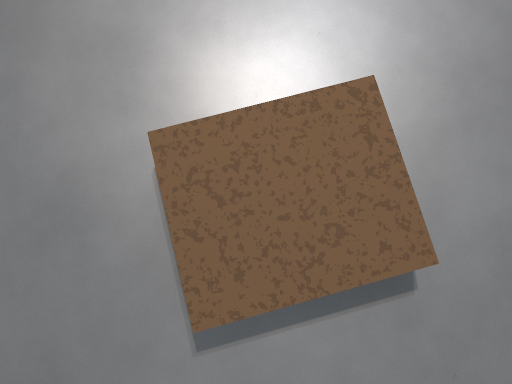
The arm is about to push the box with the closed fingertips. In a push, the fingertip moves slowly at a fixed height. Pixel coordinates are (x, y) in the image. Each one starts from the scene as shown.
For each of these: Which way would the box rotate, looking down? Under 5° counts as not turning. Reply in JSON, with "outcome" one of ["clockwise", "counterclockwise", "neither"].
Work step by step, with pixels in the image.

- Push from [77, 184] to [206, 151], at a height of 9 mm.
Center of mass: [286, 199]
Looking along the push, its line passes 37 mm left of the center of mass.
Pushing on the left turns it clockwise.
Answer: {"outcome": "clockwise"}

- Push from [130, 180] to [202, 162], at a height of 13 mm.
Center of mass: [286, 199]
Looking along the push, its line passes 30 mm left of the center of mass.
Pushing on the left turns it clockwise.
Answer: {"outcome": "clockwise"}

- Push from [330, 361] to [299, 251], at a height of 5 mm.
Center of mass: [286, 199]
The line of the push goes through the center of mass.
That leaves almost no lever to turn it.
Answer: {"outcome": "neither"}

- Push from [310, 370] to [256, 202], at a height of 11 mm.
Center of mass: [286, 199]
Looking along the push, its line passes 15 mm left of the center of mass.
Pushing on the left turns it clockwise.
Answer: {"outcome": "clockwise"}

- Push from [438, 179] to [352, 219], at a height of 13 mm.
Center of mass: [286, 199]
Looking along the push, its line passes 23 mm left of the center of mass.
Pushing on the left turns it clockwise.
Answer: {"outcome": "clockwise"}

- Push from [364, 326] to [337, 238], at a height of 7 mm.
Center of mass: [286, 199]
Looking along the push, its line passes 21 mm right of the center of mass.
Pushing on the right turns it counterclockwise.
Answer: {"outcome": "counterclockwise"}
